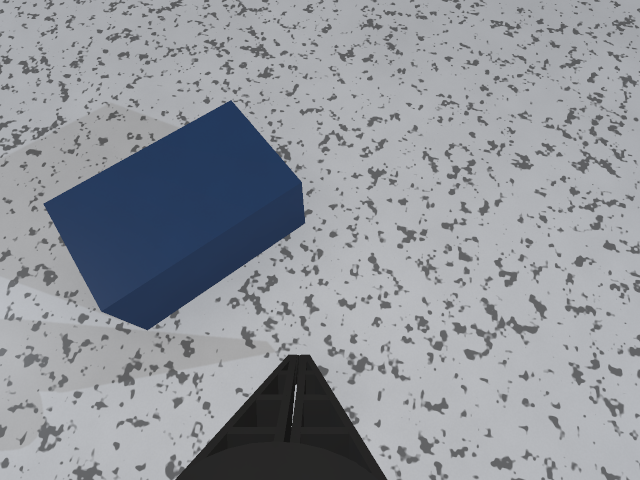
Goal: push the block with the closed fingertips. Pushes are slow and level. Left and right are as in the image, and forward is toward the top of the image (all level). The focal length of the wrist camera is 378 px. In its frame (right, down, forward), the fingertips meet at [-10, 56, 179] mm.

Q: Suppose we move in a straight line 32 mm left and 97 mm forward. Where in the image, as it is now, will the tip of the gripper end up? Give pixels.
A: [246, 182]

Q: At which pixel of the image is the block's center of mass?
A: [189, 214]

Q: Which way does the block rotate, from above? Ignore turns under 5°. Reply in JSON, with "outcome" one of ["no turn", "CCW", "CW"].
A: {"outcome": "CCW"}

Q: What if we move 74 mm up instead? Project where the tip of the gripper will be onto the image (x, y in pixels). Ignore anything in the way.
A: [286, 333]
